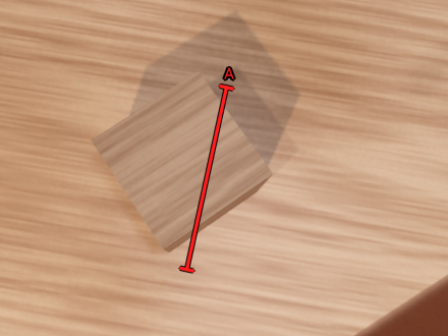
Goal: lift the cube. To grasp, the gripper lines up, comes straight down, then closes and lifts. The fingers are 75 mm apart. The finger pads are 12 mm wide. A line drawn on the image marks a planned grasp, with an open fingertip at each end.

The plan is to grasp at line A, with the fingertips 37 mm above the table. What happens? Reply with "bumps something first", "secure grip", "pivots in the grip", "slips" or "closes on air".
slips
